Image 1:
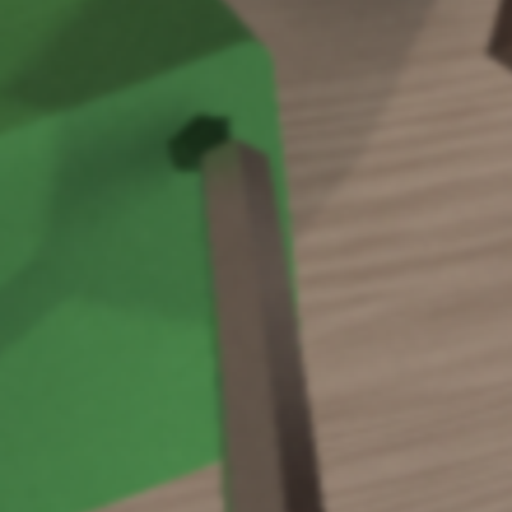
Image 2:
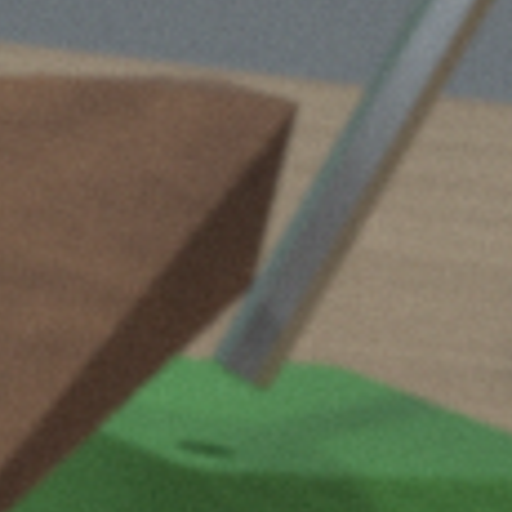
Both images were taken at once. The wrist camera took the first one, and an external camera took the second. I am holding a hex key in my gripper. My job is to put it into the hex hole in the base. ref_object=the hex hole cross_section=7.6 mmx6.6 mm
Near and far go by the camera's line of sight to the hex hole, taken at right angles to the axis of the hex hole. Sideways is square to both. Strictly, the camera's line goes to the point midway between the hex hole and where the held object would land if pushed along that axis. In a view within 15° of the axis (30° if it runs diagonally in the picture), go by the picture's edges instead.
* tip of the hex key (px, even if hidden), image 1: (233, 168)
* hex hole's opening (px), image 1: (200, 143)
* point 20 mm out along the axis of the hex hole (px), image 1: (288, 266)
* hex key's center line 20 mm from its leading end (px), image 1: (249, 296)
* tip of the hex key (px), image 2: (238, 376)
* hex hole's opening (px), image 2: (206, 449)
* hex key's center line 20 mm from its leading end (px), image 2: (332, 213)
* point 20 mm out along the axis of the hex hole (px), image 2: (237, 266)
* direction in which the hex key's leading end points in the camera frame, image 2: [-0.50, 0.86, 0.12]
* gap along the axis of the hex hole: 9 mm
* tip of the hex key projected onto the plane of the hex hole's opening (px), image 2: (225, 456)
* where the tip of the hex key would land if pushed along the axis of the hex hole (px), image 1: (196, 118)
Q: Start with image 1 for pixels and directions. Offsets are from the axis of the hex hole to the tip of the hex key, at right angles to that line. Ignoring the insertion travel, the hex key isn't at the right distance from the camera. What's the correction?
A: Move it farther from the camera.
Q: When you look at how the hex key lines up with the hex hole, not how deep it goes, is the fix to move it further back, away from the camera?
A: Yes
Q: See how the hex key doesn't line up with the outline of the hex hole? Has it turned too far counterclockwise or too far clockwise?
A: clockwise
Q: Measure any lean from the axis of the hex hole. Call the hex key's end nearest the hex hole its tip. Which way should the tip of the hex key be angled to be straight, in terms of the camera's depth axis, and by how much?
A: Toward the camera, 16°
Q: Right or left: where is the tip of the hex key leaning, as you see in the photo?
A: right
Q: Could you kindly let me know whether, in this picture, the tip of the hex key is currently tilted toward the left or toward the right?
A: The tip is tilted toward the right.
